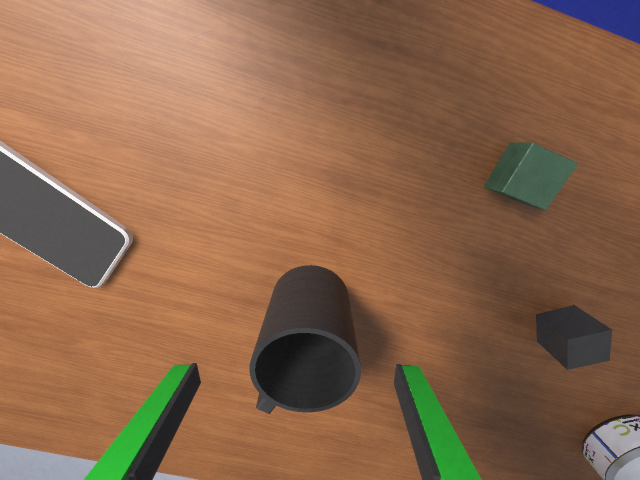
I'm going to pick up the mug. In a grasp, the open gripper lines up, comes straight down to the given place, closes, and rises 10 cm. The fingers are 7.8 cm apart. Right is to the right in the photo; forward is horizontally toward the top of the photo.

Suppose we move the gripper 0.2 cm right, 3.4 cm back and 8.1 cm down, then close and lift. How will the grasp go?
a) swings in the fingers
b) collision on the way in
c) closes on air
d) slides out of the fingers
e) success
e

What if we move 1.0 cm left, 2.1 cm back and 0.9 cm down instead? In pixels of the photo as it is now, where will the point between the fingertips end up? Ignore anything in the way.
(278, 390)

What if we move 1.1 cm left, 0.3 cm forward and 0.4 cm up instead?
(267, 375)

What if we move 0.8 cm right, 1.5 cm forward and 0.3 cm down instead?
(317, 338)

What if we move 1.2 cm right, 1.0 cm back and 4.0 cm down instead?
(325, 326)
